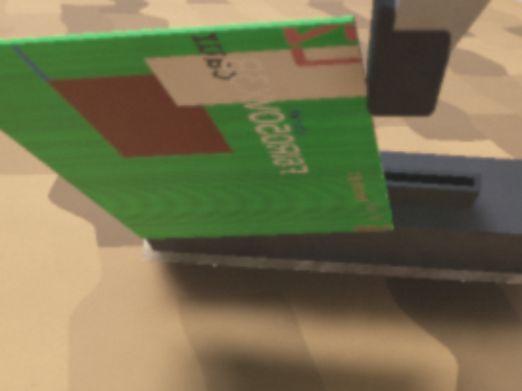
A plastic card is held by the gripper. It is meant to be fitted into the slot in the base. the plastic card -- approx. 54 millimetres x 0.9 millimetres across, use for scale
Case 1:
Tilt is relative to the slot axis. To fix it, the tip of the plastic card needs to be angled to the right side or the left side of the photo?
It needs to be angled to the left side.
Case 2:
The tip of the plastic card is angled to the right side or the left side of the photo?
It is angled to the right side.
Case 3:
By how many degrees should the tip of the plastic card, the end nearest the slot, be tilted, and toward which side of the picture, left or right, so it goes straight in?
9° to the left
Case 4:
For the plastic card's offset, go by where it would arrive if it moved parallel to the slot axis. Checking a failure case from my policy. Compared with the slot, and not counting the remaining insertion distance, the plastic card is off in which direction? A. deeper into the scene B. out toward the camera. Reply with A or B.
B
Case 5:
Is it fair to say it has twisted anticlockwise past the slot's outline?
Yes
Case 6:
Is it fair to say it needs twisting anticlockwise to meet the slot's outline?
No
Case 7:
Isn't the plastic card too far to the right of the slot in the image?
No
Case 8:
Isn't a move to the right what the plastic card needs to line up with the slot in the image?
Yes
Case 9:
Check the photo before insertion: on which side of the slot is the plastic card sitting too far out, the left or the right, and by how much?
The left, 17.9 mm
